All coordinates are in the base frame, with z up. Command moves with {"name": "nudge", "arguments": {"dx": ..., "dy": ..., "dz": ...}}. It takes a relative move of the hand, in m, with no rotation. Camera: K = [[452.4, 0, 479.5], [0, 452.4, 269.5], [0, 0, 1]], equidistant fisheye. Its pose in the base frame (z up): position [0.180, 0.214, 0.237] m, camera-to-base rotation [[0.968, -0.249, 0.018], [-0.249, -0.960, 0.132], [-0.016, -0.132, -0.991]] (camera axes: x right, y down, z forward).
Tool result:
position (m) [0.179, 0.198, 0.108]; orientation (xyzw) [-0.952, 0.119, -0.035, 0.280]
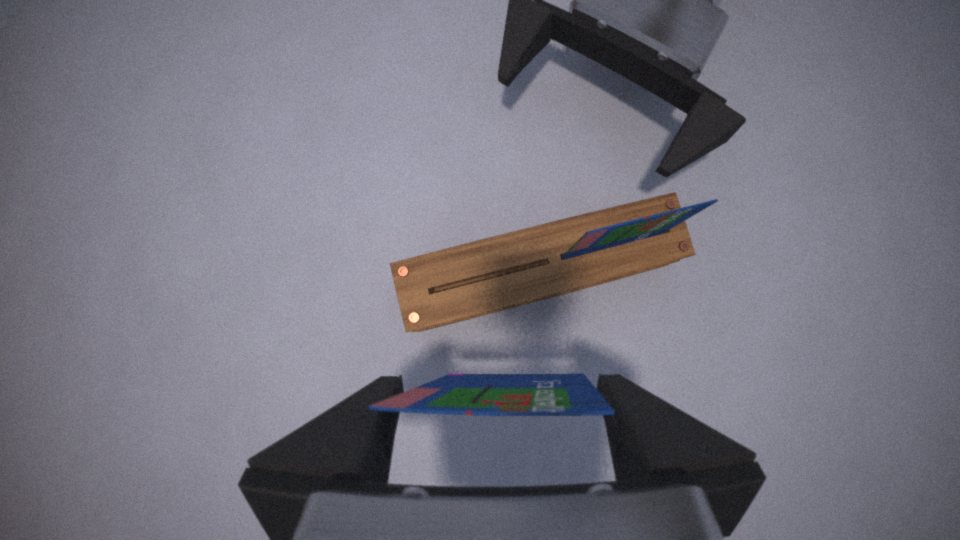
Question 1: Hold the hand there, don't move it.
{"name": "nudge", "arguments": {"dx": 0.000, "dy": 0.000, "dz": 0.000}}

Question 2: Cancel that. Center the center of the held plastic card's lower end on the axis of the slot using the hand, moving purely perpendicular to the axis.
{"name": "nudge", "arguments": {"dx": 0.000, "dy": 0.044, "dz": 0.000}}
